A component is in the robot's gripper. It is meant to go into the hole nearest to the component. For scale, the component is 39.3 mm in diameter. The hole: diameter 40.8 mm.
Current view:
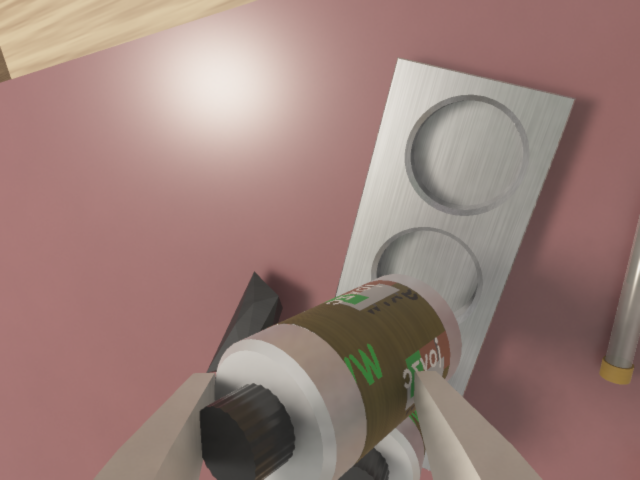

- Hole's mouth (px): (424, 280)
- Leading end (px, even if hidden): (407, 330)
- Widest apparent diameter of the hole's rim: 103 px
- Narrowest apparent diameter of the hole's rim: 94 px
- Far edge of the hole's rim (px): (408, 323)
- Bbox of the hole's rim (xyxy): [375, 232, 477, 327]
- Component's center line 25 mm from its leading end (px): (364, 359)
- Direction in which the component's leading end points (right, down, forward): [0.63, -0.19, 0.75]
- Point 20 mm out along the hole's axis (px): (418, 298)
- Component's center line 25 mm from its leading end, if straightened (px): (393, 367)
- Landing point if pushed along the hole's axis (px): (425, 286)
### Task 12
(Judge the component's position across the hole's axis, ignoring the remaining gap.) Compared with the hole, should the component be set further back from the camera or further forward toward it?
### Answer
Further forward
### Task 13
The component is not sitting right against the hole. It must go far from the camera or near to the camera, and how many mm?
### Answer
Near to the camera, by 2.2 mm.
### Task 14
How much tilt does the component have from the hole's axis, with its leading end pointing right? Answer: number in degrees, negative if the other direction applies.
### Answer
20
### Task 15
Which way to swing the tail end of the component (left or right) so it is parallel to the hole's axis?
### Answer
Right
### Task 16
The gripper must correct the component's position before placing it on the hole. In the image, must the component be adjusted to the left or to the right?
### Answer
To the left
